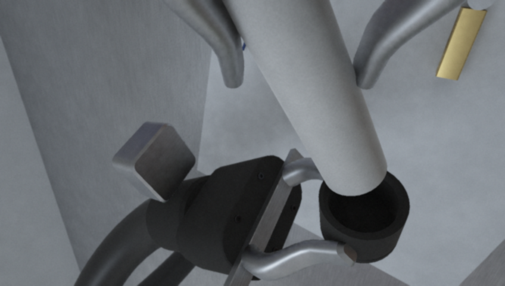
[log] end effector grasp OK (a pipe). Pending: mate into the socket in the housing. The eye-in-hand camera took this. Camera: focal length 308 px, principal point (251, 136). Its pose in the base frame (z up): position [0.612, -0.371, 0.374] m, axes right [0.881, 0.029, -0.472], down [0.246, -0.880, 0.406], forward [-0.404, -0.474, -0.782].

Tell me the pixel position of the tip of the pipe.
(354, 169)
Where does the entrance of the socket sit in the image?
(362, 198)
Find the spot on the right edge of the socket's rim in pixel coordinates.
(399, 204)
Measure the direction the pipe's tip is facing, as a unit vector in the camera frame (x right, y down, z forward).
[0.47, 0.66, 0.58]
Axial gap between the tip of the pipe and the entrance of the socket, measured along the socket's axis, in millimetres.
8.4 mm
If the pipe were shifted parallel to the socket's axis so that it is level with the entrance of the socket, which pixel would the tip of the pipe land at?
(353, 178)
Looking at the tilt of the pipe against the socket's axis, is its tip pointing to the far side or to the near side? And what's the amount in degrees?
Near side, 1°
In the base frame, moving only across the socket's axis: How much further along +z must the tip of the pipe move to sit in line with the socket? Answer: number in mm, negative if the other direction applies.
8.3
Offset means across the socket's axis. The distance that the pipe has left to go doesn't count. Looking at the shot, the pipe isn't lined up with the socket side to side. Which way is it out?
Left
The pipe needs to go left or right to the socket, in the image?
Right
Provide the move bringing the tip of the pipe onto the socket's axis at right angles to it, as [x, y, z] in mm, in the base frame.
[6.7, -3.5, 8.3]
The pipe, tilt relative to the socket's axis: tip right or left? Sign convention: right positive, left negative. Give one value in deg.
19
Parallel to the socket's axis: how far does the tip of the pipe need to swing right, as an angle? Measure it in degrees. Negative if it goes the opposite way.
-19
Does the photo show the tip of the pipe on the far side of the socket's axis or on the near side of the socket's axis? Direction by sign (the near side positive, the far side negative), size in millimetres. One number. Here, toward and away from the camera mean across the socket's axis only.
-9.9
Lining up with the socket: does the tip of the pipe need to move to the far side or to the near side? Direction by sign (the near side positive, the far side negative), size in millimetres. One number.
9.9
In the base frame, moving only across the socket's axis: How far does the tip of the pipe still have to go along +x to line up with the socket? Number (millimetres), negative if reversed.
6.7
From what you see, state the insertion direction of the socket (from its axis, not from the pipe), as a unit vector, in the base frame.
[0.03, -0.91, -0.41]
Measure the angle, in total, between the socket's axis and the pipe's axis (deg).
19°
